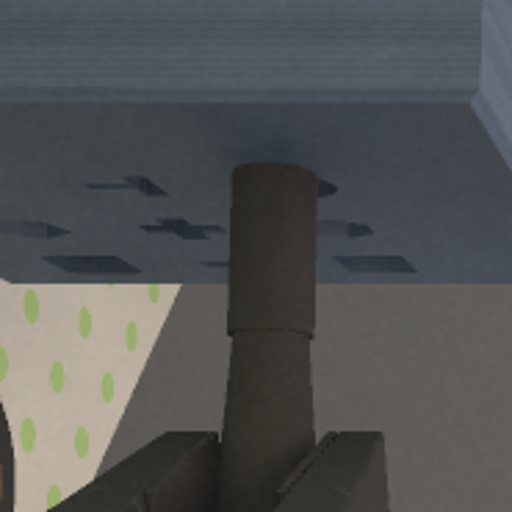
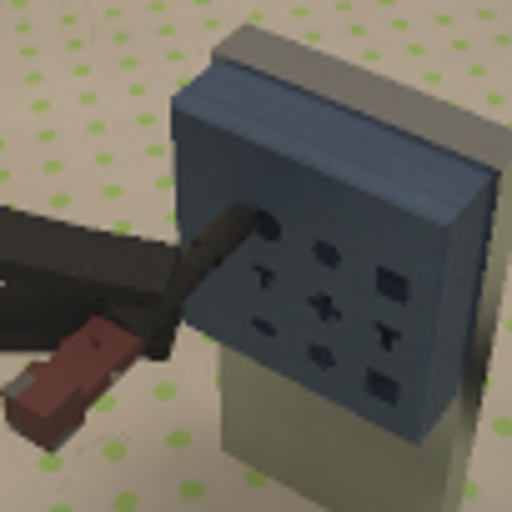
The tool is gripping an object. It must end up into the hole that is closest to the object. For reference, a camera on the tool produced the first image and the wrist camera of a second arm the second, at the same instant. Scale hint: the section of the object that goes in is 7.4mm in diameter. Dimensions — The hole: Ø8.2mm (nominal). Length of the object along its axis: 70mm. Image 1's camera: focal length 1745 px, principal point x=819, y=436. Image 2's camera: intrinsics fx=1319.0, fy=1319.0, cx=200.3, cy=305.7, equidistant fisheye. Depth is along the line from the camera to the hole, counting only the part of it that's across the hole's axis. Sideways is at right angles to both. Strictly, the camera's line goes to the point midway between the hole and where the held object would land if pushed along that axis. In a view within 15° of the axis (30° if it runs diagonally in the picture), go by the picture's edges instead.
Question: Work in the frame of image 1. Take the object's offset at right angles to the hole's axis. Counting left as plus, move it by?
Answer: -1.5 mm

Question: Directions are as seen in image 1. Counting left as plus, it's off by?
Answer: 1.5 mm

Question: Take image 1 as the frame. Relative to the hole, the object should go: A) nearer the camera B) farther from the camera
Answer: B

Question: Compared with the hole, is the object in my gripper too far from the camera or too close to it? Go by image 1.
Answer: It's too close to the camera.
